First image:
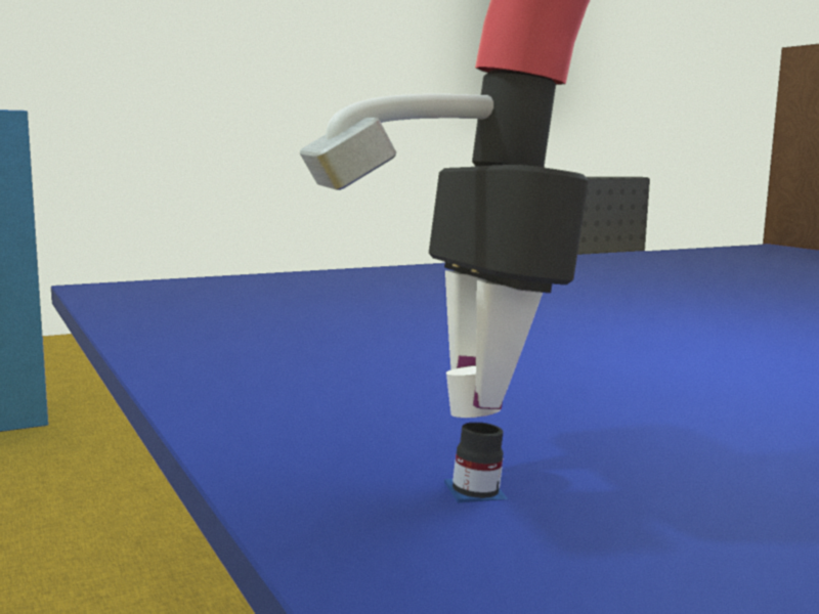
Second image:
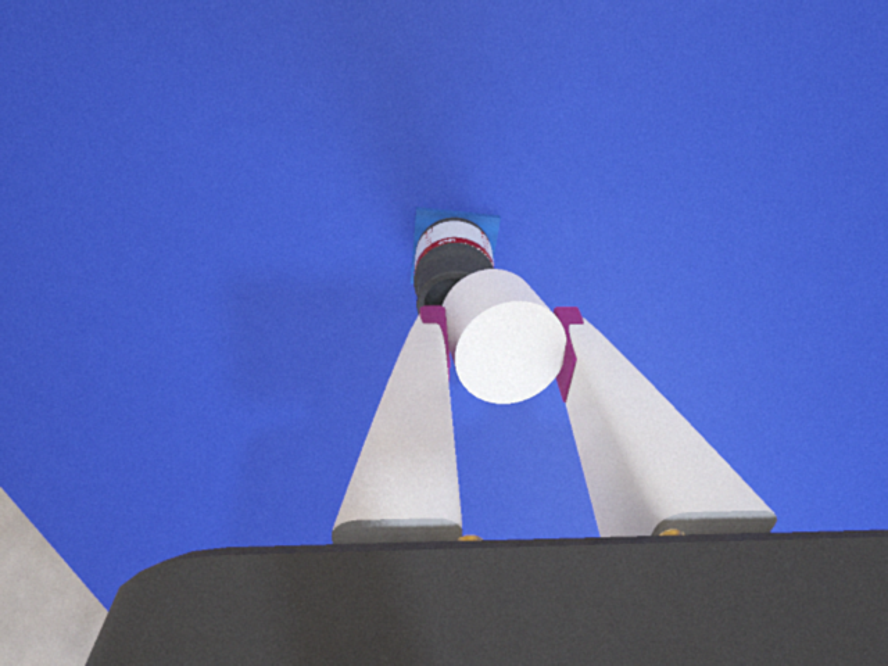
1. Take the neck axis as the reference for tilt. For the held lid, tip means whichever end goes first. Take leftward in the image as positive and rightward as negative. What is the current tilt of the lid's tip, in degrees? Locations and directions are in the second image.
10.1°
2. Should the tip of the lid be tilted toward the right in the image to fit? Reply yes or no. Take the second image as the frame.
yes
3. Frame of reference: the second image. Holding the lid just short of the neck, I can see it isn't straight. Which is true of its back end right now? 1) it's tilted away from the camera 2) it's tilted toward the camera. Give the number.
2
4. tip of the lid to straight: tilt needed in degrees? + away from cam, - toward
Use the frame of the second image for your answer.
-8.6°
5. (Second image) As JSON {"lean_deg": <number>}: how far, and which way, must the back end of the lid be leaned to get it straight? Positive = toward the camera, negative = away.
{"lean_deg": -8.6}
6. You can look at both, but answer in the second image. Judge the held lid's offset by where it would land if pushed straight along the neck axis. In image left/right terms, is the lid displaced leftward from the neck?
No
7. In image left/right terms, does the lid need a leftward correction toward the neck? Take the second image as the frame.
Yes
